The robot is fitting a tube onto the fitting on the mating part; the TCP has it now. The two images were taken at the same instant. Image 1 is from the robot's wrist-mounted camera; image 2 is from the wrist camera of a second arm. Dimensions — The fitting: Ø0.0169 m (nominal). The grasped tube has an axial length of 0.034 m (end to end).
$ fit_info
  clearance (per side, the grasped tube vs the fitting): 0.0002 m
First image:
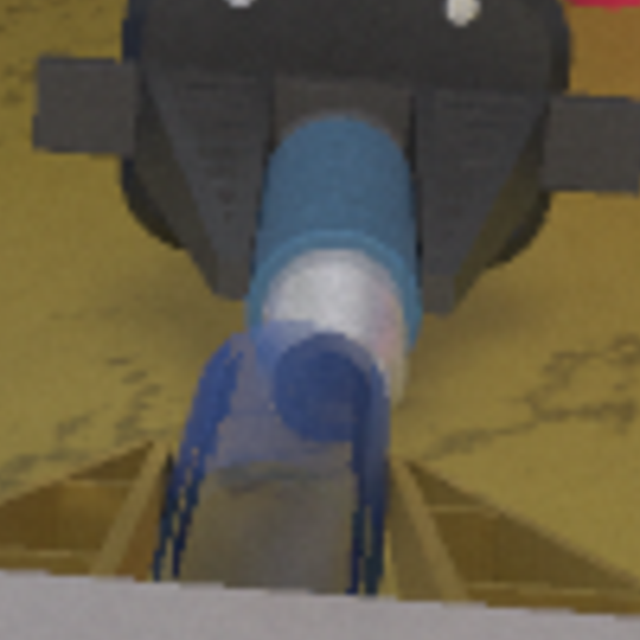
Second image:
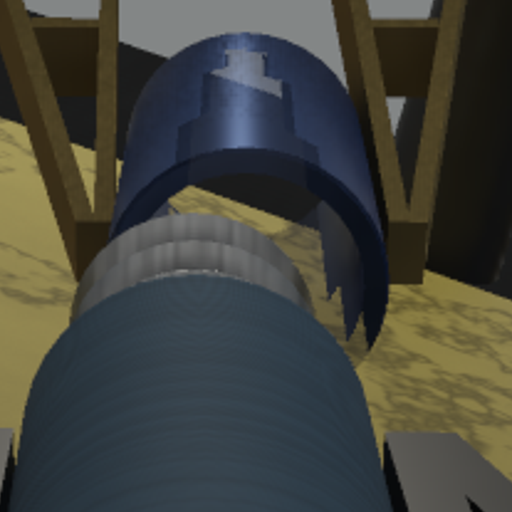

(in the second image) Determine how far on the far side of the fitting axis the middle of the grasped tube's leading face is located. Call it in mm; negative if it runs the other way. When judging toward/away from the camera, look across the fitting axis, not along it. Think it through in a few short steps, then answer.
The second image: leading end at (245, 285), fitting at (191, 302)
The first image: leading end at (292, 410), fitting at (331, 388)
Let g be the gap along the axis, d the offset away from the second image's camera, and s the offset to the right in the second image
s ≈ 4.0 mm
In the second image it looks 1.1 mm out along the axis: 0.37 g - 0.93 d + 0.04 s = 1.1
In the first image it looks 2.4 mm out along the axis: 0.41 g + 0.91 d - 0.12 s = 2.4
Solving: g = 4.9 mm, d = 0.9 mm
So: 0.9
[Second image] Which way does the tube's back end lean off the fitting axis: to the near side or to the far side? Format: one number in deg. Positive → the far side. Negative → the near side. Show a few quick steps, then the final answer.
Leading end at (245, 285)
30 mm back along its center line: (244, 161)
If it were straight, that would be at (232, 162)
The difference has a component of 0.3 px to the near side
At about 10.91 px/mm, that's 0.3 / 10.91 = 0.0 mm
Its back end leans asin(0.0 / 30) = 0° that way
So: 0
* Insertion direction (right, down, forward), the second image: [-0.02, 0.22, -0.98]
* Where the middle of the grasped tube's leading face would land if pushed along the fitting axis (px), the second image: (248, 311)
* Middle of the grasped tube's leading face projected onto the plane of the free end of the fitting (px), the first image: (293, 390)
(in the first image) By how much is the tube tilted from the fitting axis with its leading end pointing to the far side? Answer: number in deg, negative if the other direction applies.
0
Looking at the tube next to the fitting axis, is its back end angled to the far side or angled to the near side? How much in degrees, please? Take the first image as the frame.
0 deg
